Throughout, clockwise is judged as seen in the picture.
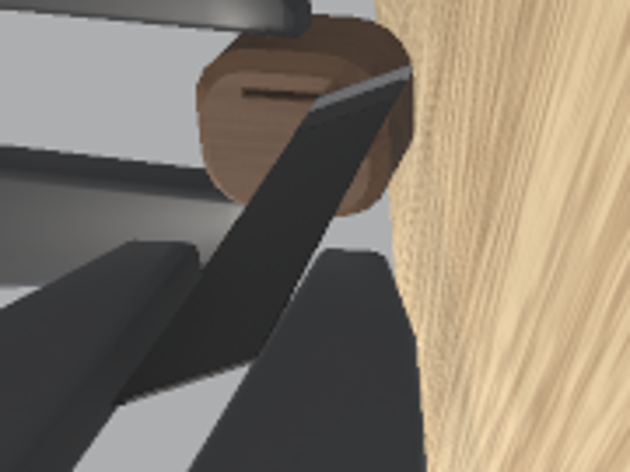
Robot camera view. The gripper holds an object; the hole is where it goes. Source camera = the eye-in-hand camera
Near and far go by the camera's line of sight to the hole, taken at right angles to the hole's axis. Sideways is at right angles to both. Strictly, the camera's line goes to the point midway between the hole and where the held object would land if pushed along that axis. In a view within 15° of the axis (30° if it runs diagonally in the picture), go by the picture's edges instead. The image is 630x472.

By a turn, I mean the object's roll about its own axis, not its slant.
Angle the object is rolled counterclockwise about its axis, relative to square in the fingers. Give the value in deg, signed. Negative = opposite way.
22
